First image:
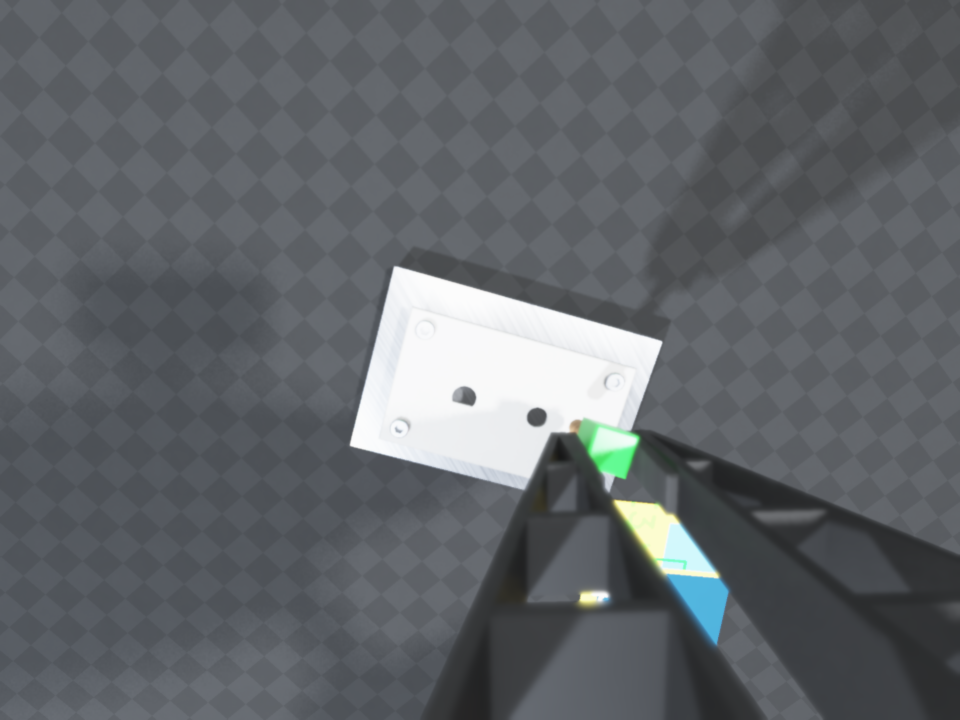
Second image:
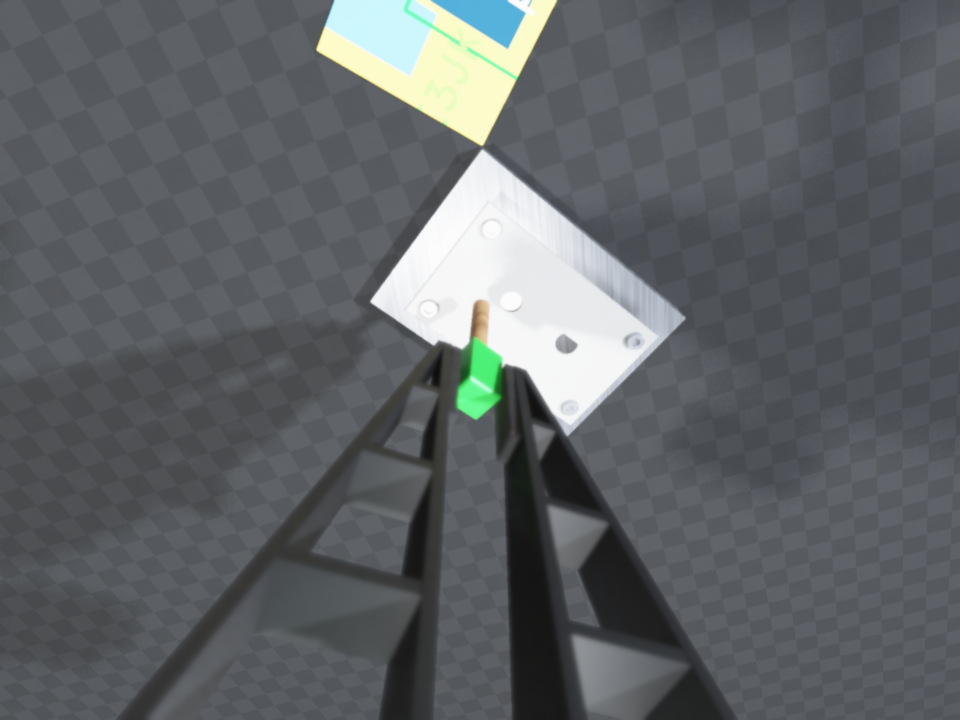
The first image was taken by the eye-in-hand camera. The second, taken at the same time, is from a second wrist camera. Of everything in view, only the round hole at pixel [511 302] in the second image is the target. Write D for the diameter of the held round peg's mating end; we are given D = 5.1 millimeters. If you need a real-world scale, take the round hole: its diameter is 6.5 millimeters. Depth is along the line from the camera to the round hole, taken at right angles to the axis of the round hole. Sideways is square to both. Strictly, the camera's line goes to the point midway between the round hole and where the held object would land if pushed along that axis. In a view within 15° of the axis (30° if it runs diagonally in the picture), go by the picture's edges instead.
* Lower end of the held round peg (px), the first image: (577, 427)
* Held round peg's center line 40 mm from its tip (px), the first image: (610, 450)

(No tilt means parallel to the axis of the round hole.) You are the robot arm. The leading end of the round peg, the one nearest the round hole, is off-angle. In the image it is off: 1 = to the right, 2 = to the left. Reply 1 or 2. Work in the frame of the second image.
1
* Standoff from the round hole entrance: 12.1 mm
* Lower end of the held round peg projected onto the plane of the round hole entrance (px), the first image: (570, 415)
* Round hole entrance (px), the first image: (537, 417)

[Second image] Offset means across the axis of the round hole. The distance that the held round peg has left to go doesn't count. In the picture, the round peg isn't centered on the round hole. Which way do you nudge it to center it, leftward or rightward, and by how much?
Rightward, 9.1 mm

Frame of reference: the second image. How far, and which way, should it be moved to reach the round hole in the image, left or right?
9.1 mm right
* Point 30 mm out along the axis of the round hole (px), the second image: (518, 342)

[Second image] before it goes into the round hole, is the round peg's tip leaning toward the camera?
yes
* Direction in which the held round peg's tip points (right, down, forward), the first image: [-0.01, -0.03, 1.00]
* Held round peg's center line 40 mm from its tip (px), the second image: (473, 395)

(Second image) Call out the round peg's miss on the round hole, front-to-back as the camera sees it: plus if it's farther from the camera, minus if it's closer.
-4.5 mm
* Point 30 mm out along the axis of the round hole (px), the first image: (550, 452)
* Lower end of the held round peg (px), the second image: (481, 306)
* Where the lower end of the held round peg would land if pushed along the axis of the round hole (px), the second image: (480, 292)
